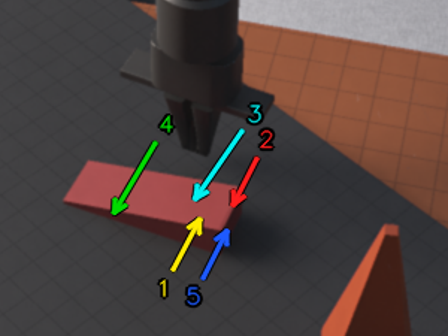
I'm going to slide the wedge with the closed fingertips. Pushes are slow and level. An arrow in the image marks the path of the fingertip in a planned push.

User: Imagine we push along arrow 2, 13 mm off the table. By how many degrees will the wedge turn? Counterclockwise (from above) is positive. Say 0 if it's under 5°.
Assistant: -9
